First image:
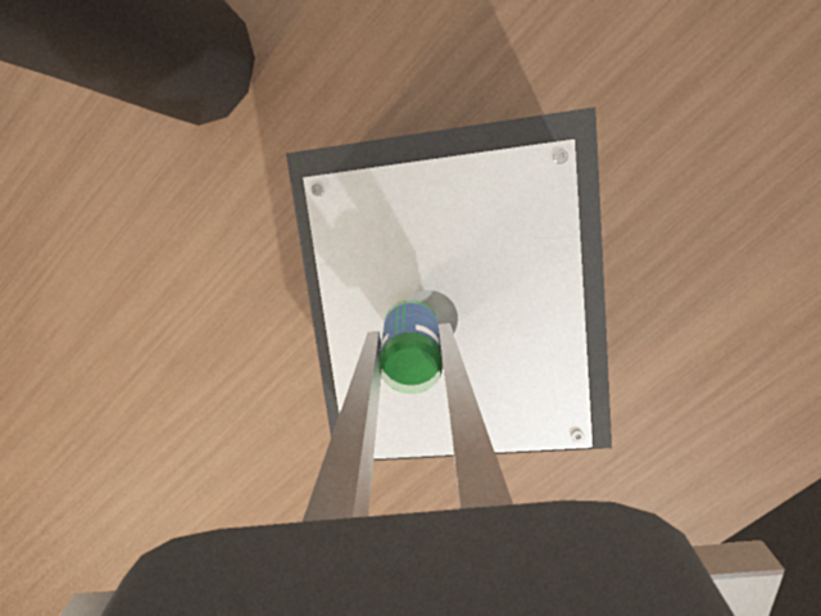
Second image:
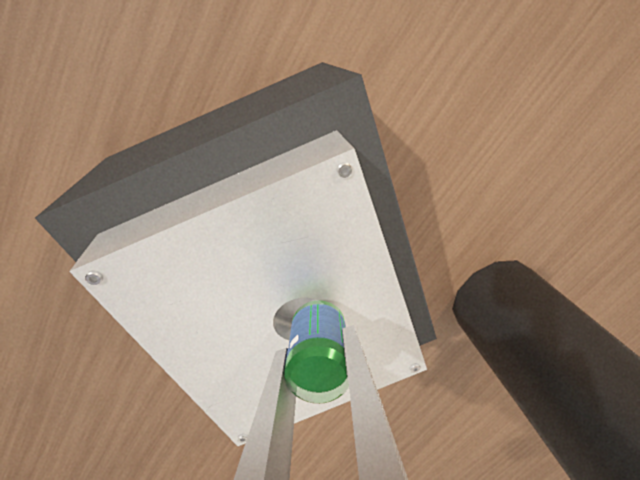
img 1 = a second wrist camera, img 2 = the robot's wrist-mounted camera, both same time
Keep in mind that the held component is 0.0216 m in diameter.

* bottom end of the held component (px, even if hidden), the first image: (410, 321)
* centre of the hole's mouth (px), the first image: (428, 319)
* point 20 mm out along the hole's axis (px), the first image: (424, 330)
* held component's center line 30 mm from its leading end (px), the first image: (410, 361)
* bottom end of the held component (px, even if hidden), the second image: (318, 322)
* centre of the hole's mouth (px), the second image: (301, 320)
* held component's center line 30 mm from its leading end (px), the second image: (318, 368)
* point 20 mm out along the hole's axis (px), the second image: (308, 356)
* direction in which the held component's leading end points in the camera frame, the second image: [0.00, -0.29, 0.96]
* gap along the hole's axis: 4.5 mm
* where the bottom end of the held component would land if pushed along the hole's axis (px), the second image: (316, 314)
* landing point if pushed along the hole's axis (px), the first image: (412, 319)
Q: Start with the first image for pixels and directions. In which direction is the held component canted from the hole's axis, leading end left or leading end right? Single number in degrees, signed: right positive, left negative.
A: -6
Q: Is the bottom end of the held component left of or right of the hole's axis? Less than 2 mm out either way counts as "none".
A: left
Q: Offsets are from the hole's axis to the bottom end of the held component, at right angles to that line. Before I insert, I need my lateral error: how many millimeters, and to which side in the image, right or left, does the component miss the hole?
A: 6.9 mm, left
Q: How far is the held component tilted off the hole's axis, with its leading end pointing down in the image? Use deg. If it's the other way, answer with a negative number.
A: -15
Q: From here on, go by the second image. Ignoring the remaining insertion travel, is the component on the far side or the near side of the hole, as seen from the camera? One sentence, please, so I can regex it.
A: It is on the near side.
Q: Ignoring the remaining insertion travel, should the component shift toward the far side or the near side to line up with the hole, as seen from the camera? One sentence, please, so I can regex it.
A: It should shift toward the far side.
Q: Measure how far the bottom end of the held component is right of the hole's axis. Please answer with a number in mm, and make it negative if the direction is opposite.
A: +6.8
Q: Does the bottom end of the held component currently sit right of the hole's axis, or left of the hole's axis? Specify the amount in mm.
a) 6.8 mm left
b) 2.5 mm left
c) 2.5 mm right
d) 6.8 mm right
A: d
